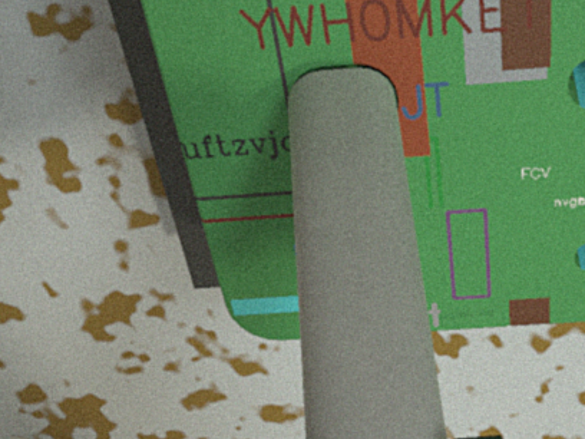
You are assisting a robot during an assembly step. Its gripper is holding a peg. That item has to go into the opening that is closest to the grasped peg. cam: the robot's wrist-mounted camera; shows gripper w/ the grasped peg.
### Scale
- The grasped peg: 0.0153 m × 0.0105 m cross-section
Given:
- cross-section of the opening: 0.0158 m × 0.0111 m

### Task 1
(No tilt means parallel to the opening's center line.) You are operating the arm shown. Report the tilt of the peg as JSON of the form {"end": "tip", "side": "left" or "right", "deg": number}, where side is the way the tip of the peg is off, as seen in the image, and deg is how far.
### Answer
{"end": "tip", "side": "left", "deg": 7}
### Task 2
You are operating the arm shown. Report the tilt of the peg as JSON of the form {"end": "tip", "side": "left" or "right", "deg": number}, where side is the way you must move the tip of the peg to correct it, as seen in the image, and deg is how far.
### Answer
{"end": "tip", "side": "right", "deg": 7}
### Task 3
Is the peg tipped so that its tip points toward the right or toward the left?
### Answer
Its tip points toward the left.
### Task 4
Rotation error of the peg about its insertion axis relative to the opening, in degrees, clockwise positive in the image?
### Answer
+3
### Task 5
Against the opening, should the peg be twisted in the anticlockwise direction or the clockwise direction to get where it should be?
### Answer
anticlockwise
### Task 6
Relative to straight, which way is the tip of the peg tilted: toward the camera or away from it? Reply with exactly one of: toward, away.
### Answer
toward
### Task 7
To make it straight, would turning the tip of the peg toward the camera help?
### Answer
No
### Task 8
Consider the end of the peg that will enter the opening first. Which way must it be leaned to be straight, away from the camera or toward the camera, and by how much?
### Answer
Away from the camera, 6°
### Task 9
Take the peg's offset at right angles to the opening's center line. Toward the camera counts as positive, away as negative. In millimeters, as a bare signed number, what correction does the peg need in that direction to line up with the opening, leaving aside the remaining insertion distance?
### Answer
-1.1
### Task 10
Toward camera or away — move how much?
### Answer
1.1 mm away from the camera.
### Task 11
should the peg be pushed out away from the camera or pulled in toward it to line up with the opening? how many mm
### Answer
pushed out away from the camera, 1.1 mm
